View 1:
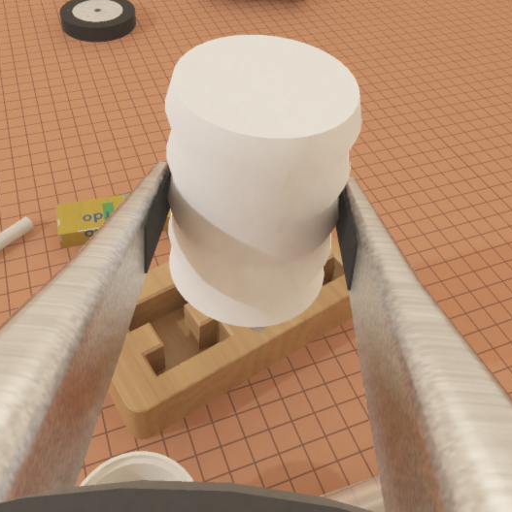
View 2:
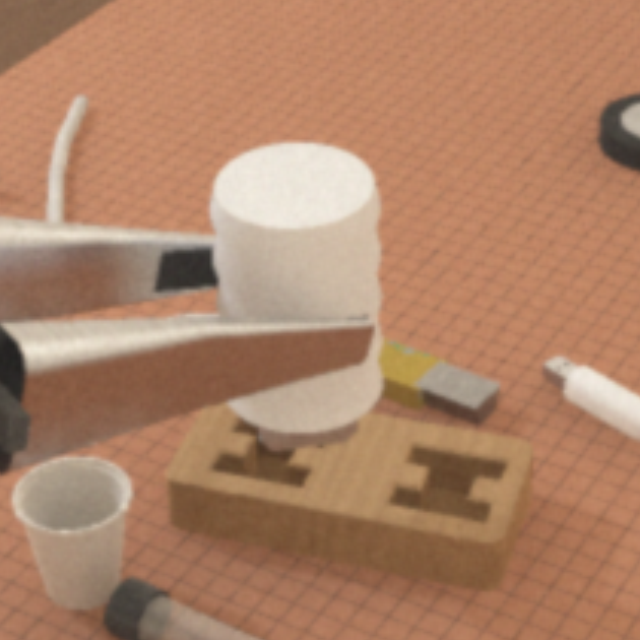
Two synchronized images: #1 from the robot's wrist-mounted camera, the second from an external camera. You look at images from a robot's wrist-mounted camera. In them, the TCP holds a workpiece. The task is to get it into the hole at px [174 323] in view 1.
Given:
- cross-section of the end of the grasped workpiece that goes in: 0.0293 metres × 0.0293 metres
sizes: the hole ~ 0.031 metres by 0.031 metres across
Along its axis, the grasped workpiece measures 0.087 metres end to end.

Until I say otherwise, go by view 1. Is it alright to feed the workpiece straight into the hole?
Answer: No. Turn the workpiece 26 deg clockwise, as seen from its tail end. Shift the workpiece 2.46 cm left and 0.61 cm to the far side. Then guide it straight in.
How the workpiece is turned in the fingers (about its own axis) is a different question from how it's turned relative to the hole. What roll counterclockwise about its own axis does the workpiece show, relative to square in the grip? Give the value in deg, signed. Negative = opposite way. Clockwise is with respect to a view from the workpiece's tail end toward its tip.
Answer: -26
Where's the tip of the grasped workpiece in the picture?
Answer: (243, 292)
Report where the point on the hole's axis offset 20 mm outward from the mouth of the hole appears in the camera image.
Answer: (173, 290)
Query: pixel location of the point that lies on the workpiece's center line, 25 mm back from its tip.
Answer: (248, 244)
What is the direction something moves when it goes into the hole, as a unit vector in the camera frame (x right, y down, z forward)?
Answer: [-0.05, 0.76, 0.65]
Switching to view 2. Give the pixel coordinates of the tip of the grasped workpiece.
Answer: (303, 424)
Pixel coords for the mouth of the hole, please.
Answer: (271, 448)
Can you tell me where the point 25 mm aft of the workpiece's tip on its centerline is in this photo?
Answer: (300, 359)
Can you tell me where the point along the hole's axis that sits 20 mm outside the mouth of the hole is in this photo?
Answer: (269, 399)
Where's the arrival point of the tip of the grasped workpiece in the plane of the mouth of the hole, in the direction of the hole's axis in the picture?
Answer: (305, 492)
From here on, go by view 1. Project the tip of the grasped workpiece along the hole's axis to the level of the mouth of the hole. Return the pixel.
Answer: (239, 337)
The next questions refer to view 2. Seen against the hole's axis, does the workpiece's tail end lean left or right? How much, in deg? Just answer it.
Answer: 0 deg
